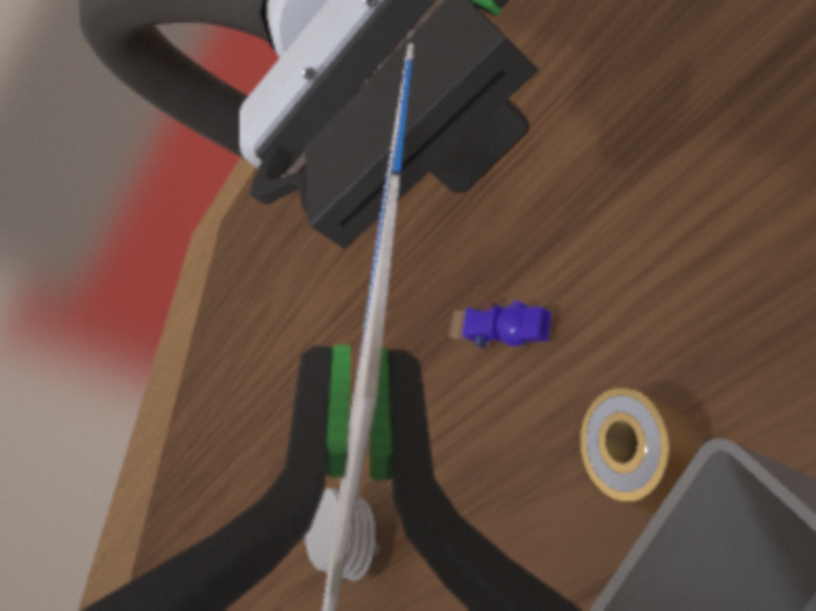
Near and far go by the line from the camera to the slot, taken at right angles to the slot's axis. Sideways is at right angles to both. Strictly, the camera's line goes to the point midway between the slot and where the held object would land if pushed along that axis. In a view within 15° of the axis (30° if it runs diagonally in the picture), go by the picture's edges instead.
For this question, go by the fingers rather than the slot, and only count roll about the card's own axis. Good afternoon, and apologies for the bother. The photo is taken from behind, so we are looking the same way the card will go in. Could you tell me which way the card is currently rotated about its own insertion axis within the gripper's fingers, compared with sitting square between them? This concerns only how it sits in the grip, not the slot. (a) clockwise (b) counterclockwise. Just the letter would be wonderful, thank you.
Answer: a

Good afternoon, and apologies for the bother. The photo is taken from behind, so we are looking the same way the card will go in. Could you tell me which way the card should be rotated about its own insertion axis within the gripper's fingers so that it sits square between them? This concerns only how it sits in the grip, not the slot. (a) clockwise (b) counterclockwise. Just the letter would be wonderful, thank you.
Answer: b

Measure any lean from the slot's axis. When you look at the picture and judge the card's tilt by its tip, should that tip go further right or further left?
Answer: The tip should go further left.

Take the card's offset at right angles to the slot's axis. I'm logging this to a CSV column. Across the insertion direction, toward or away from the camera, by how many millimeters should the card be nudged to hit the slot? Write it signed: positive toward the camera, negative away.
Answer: -6

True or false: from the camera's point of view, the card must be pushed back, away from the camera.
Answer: True

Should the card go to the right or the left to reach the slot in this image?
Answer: The right

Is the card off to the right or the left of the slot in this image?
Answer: The left

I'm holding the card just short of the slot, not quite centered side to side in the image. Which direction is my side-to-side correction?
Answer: Rightward.

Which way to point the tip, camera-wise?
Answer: Toward the camera.

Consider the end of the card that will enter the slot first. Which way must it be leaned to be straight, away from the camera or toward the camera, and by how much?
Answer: Toward the camera, 7°

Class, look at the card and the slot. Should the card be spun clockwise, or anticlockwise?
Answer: clockwise
